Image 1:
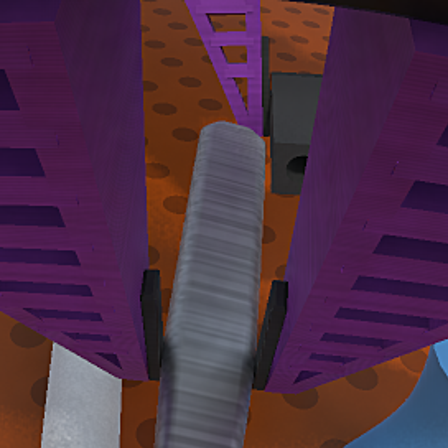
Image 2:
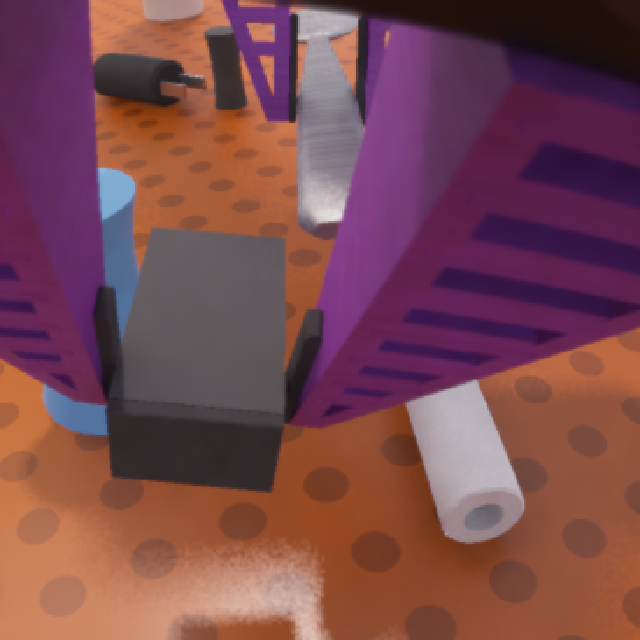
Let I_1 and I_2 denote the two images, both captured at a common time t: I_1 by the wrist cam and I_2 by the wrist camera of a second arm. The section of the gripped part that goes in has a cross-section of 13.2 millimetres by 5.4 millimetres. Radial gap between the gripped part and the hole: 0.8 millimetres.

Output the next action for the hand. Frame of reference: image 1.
Tilt the gripped part's tail end 4° toward the viewer, pivoting on its leading end. Turn it 15° anticlockwise, as seen from its tail end. Move the gripped part 17.4 mm to the right and 10.3 mm away from the viewer. Then push it straight in.
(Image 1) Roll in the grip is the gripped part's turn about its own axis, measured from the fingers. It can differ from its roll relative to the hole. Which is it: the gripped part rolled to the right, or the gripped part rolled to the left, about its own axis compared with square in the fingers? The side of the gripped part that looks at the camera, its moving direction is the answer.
Right
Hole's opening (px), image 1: x=321, y=171
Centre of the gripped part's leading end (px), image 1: x=233, y=130
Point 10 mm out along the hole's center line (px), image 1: x=324, y=197
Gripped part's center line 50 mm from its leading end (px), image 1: x=214, y=308
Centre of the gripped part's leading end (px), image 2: x=341, y=229
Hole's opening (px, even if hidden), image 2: x=216, y=265
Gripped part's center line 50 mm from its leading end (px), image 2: x=328, y=115
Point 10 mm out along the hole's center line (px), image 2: x=221, y=230
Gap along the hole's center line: 0.3 mm
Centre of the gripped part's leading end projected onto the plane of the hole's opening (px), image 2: x=341, y=230
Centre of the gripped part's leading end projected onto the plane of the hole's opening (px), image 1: x=234, y=130
